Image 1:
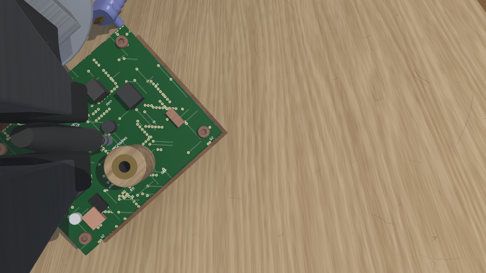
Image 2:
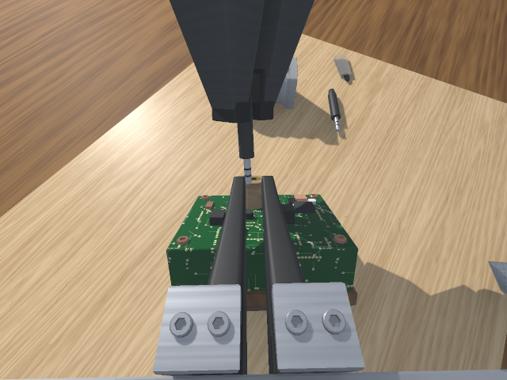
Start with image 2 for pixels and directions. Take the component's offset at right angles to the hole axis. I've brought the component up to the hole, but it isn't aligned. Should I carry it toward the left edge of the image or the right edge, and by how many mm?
The right edge, 2.6 mm
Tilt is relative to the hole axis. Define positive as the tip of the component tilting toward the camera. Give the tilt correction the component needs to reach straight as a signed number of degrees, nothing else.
2.3
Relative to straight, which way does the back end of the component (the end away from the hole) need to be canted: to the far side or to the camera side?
Far side
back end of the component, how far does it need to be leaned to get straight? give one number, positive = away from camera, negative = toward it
+2.3°
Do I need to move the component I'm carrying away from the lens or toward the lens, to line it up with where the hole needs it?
I need to move it away from the lens.
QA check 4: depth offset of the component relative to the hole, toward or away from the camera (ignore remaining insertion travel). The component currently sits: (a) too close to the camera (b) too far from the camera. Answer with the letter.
a
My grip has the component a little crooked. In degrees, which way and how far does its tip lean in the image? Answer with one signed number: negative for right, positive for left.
-1.8°
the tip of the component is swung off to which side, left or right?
right
